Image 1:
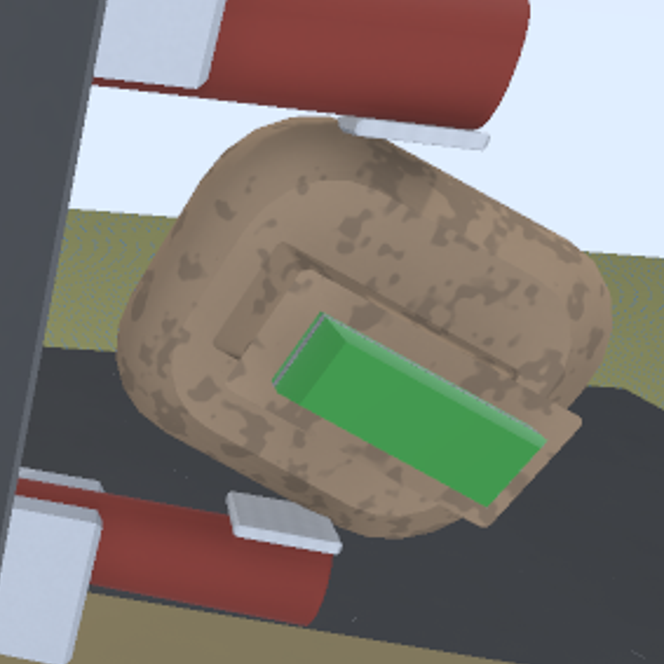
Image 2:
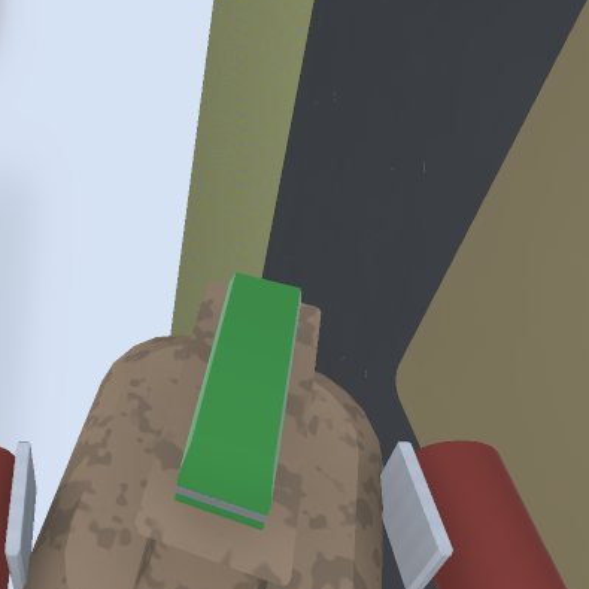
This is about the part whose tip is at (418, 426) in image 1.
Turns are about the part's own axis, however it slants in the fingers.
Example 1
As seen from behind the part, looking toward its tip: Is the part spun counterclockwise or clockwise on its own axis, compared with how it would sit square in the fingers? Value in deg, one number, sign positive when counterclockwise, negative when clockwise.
19
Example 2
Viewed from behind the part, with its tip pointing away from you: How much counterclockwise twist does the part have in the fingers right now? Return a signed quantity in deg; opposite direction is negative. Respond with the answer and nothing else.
19
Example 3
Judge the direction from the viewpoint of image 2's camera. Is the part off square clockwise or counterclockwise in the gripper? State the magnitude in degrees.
Clockwise, 19°
